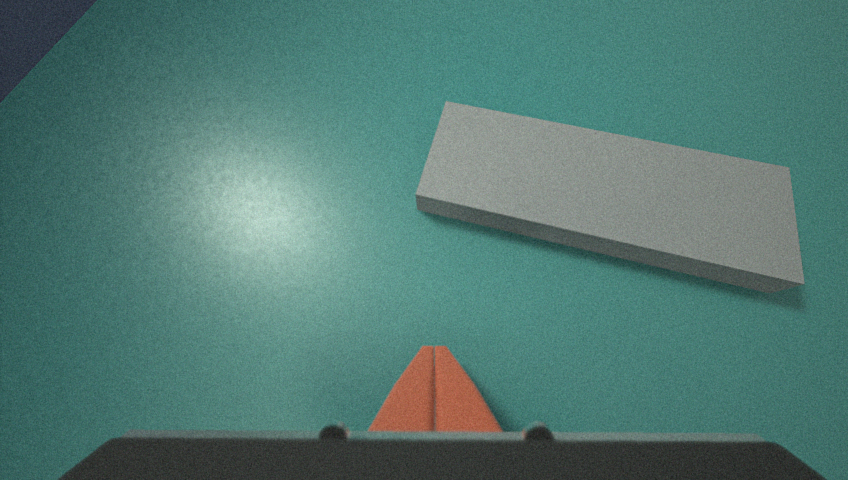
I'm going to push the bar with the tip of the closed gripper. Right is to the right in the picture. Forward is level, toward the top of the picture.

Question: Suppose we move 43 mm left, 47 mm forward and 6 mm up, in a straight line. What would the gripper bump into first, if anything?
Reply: Nothing
